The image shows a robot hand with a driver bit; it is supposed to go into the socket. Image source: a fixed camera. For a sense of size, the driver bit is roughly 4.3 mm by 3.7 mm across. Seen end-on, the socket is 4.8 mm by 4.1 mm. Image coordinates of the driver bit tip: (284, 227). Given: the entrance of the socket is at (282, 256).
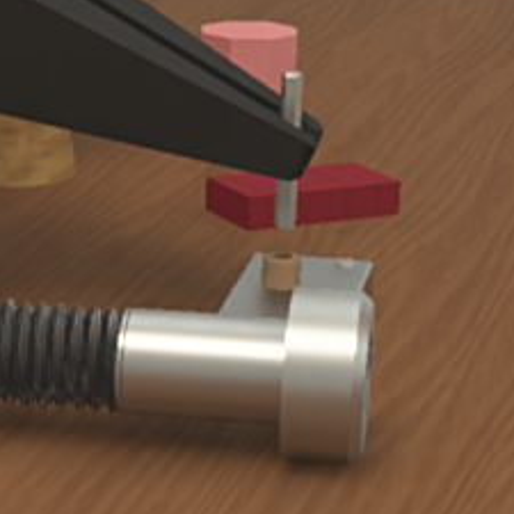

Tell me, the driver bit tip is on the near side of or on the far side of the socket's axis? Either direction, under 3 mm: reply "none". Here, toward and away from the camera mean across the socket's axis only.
none
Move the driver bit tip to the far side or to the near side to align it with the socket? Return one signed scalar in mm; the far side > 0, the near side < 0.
0.0
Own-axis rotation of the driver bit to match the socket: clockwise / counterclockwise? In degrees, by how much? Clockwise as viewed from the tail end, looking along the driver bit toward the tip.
Unclear from this view: probably between 16° clockwise and 36° counterclockwise. I'd look again from closer, or from another side.
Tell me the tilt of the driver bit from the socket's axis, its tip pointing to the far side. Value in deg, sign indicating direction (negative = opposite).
0
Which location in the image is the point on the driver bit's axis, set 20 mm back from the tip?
(289, 133)
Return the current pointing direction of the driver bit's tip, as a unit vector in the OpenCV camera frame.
[0.00, 0.94, 0.33]
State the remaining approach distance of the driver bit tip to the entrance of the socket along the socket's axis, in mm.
6.2 mm
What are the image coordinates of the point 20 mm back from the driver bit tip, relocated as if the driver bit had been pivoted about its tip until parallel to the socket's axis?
(289, 133)
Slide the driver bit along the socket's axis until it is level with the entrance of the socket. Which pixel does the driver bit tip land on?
(283, 256)
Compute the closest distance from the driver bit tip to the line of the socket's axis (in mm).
0.2 mm
